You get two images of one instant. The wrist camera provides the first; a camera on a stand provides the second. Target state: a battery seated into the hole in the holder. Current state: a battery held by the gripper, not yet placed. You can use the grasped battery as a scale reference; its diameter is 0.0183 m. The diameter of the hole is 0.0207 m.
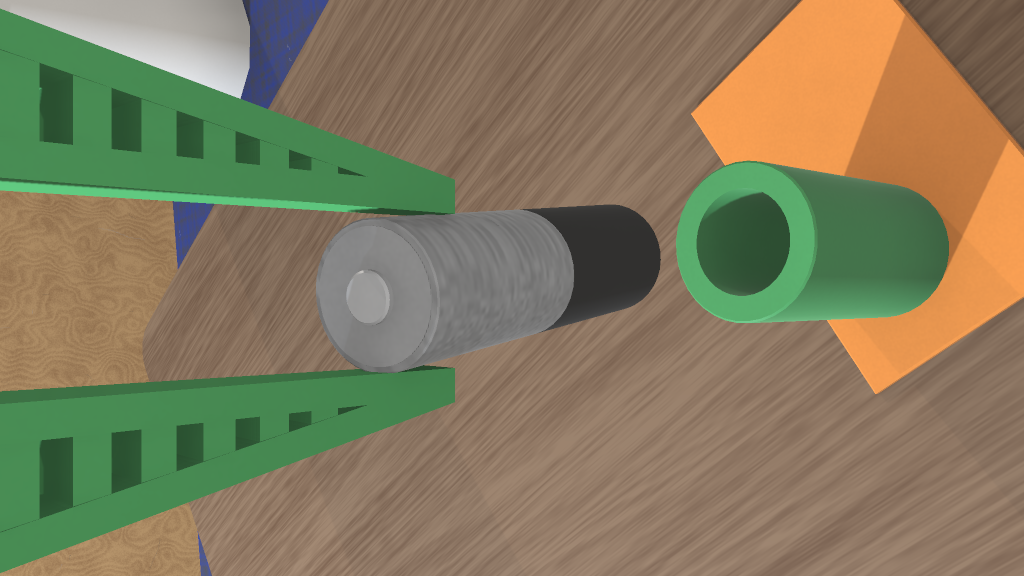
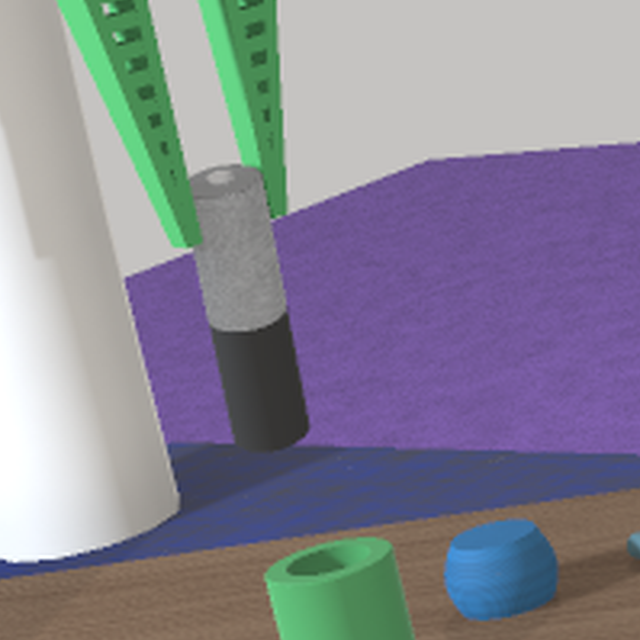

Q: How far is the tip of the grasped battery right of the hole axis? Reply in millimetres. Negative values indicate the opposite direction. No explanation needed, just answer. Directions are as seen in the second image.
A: -5.7
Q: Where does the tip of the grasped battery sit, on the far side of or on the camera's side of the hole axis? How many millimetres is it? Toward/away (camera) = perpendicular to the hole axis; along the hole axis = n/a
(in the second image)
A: Far side, 2.5 mm
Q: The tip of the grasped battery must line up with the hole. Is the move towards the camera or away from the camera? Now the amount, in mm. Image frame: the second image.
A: Towards, 2.5 mm
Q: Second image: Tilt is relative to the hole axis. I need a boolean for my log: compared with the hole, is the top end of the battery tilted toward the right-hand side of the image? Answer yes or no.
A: yes
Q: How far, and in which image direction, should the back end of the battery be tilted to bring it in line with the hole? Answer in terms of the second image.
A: 2° to the left
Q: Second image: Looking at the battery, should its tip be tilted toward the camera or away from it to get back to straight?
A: toward
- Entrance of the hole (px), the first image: (741, 242)
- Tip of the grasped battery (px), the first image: (611, 257)
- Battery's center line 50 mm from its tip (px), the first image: (447, 284)
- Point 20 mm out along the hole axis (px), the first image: (679, 238)
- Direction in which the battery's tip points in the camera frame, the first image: [0.52, -0.10, 0.85]
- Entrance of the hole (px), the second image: (328, 560)
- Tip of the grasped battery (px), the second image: (271, 433)
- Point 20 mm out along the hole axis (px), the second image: (308, 480)
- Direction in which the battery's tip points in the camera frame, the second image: [0.15, 0.84, 0.52]
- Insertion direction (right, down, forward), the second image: [0.22, 0.94, 0.27]
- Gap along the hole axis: 32.7 mm
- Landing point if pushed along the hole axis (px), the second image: (304, 563)
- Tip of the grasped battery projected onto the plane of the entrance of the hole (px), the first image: (719, 261)
